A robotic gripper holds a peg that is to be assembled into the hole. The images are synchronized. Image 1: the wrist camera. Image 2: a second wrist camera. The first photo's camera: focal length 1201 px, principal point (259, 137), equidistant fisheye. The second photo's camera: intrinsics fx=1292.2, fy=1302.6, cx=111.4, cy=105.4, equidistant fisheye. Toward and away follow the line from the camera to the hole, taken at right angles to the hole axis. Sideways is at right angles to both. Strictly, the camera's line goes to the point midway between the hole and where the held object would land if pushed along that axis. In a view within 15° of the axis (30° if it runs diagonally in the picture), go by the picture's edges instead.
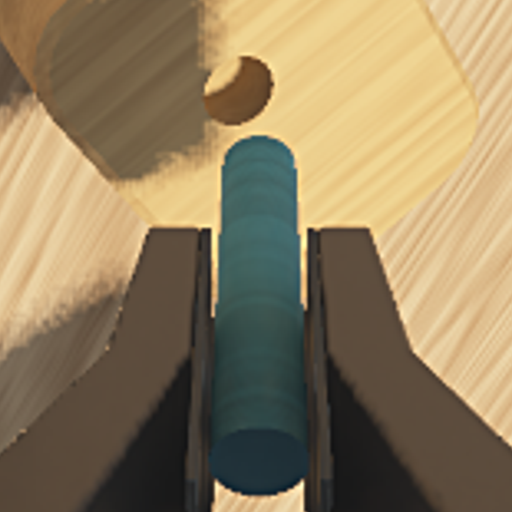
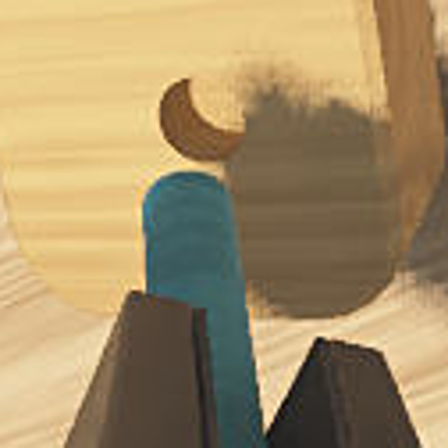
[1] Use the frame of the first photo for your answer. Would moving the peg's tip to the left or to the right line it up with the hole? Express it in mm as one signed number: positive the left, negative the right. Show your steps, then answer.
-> Tip at (259, 166), hole at (239, 91)
Gap along the axis ≈ 16.5 mm
Pushed straight in, it lands at (200, 103)
Its miss has a component of 35.7 px to the left
Scale that way ≈ 8.35 px/mm
Offset = 35.7 / 8.35 = 4.3 mm
So: -4.3
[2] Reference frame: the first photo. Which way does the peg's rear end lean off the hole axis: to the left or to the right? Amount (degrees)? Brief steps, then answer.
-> Tip at (259, 166)
30 mm back along its center line: (259, 348)
If it were straight, that would be at (400, 321)
The difference has a component of 119.1 px to the left
At about 11.29 px/mm, that's 119.1 / 11.29 = 10.5 mm
Its rear end leans asin(10.5 / 30) = 20° that way, so its tip points to the right
So: 20 degrees left
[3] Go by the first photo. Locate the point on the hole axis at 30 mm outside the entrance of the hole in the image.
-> (360, 213)
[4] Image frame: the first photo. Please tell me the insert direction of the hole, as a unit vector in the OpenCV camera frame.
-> [-0.42, -0.44, 0.79]
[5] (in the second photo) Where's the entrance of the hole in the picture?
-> (200, 120)
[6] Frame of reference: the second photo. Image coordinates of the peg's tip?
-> (187, 208)
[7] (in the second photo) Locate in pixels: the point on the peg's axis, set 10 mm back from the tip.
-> (193, 275)
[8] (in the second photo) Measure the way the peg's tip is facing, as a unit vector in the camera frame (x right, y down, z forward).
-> [0.00, -0.48, 0.88]
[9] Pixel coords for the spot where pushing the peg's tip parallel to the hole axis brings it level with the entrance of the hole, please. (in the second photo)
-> (245, 139)
